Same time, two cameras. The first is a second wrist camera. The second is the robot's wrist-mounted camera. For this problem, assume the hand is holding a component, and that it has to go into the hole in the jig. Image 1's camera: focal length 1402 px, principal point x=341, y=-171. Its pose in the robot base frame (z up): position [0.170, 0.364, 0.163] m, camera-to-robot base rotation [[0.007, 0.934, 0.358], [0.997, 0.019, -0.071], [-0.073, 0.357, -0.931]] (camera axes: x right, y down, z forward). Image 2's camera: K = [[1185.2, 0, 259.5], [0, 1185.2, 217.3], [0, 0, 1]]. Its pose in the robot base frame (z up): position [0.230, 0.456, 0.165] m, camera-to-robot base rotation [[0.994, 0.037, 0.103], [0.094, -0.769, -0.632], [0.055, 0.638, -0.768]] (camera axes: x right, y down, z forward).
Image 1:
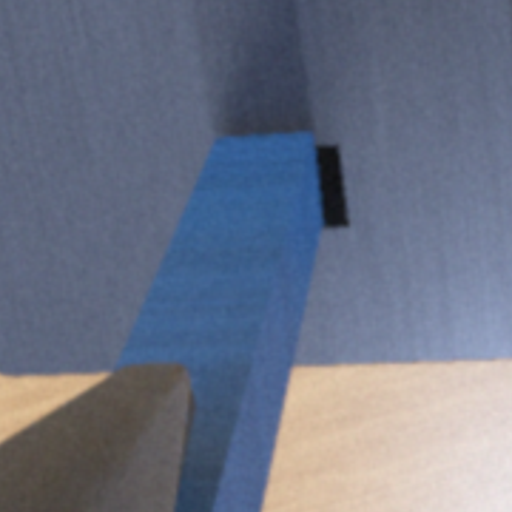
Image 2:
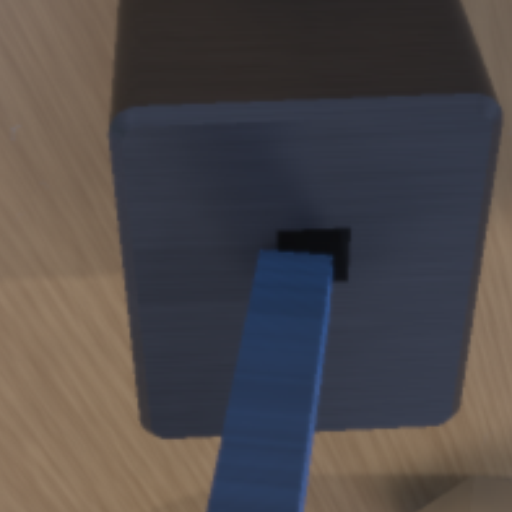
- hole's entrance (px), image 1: x=295, y=188
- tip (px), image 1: x=269, y=180
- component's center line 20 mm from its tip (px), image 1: x=238, y=279
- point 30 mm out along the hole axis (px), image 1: x=257, y=409
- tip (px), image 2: x=295, y=278
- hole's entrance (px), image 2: x=313, y=256
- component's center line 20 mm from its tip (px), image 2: x=277, y=386
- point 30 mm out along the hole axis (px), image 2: x=336, y=426
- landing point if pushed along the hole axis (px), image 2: x=294, y=269
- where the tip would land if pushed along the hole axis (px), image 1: x=271, y=168
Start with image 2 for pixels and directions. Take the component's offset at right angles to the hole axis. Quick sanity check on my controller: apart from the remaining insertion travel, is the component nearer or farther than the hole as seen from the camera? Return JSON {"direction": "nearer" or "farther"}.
{"direction": "farther"}
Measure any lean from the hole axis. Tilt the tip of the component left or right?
Left
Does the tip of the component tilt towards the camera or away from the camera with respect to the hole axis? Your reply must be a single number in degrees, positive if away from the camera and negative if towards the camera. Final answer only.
2
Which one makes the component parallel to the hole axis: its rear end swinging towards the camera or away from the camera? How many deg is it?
2° away
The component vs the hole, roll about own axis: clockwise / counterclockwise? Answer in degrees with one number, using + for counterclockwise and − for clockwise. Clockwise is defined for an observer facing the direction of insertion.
0
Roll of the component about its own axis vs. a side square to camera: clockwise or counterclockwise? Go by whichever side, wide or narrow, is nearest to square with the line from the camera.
counterclockwise
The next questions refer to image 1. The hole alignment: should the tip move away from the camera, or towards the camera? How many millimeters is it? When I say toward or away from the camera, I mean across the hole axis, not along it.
2 mm away
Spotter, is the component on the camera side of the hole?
Yes
